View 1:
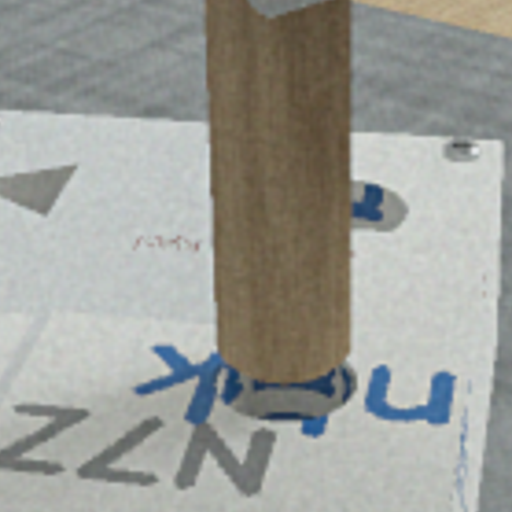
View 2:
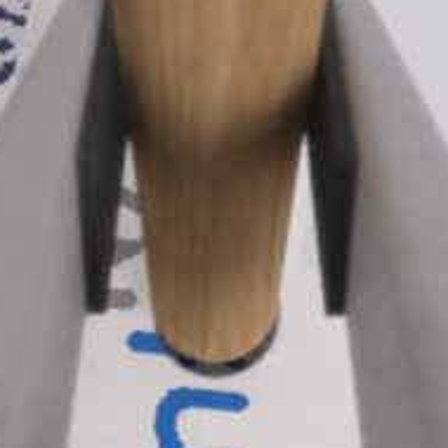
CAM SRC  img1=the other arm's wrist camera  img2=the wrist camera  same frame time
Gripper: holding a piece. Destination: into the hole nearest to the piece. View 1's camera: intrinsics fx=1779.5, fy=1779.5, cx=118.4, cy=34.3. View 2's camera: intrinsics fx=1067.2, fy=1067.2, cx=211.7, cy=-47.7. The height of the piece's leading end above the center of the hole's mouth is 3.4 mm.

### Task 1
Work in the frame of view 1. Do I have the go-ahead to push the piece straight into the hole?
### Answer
Yes. It's lined up and straight, so guide it straight in.

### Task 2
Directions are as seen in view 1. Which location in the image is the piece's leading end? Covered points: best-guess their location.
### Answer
[284, 354]

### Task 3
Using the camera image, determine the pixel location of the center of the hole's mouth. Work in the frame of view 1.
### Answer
[284, 380]

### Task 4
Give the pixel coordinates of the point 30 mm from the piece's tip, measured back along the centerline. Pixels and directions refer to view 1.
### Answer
[279, 112]

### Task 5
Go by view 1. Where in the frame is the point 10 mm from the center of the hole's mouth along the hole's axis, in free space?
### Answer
[282, 303]

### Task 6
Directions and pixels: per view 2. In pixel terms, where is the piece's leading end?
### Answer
[214, 301]

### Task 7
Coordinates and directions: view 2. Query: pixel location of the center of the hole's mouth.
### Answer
[214, 309]

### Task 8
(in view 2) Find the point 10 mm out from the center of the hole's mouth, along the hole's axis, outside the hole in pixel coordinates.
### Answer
[215, 281]

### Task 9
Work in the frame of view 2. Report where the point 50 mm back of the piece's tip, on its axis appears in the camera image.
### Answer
[217, 102]

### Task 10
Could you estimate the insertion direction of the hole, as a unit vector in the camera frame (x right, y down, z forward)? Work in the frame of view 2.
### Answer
[0.00, 0.60, 0.80]

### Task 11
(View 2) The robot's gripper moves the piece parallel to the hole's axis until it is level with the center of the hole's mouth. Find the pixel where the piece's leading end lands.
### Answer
[214, 310]

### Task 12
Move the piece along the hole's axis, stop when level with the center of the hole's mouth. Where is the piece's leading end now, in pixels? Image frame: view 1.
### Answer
[284, 380]
